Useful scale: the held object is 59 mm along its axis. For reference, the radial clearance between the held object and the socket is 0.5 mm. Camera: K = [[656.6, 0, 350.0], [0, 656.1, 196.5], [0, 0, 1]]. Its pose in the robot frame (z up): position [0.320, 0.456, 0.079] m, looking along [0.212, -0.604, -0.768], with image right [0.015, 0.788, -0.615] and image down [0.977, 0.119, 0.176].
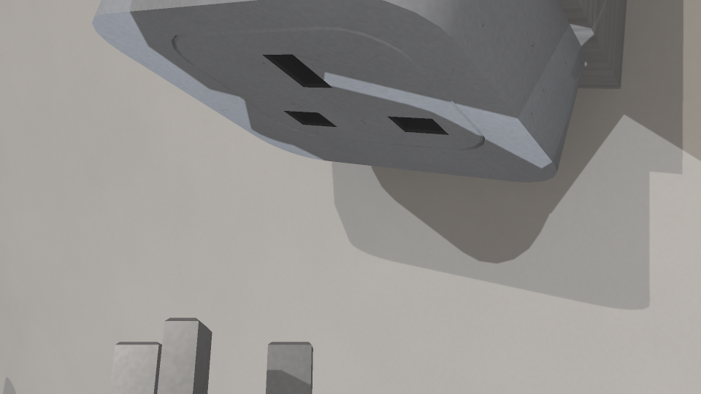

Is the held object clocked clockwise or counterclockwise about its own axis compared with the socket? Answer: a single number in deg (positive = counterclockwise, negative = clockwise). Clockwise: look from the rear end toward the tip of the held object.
-33
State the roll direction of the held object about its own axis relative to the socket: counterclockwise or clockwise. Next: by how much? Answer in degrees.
clockwise, 33 deg
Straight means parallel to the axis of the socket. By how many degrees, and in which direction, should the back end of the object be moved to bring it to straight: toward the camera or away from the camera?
12°, away from the camera
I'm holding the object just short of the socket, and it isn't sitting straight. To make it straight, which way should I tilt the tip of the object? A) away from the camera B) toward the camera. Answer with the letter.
B
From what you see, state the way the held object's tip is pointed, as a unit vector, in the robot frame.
[-0.84, -0.33, -0.44]
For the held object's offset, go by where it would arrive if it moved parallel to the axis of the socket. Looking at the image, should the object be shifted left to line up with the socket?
No
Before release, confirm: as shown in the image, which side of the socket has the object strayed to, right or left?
Left
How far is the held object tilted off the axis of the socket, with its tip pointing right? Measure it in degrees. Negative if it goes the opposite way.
-15
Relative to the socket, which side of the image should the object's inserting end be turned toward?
Right
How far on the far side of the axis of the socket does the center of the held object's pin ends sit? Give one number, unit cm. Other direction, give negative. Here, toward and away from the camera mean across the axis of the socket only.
-0.41
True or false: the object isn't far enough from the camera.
True
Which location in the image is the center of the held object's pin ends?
(202, 332)
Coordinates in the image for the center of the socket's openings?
(327, 95)
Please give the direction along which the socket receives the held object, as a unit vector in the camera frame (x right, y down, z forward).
[0.30, -0.93, 0.20]
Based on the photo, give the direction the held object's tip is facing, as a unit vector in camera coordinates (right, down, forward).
[0.00, -0.93, 0.36]
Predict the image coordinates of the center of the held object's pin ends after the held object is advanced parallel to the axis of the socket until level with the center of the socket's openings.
(293, 73)
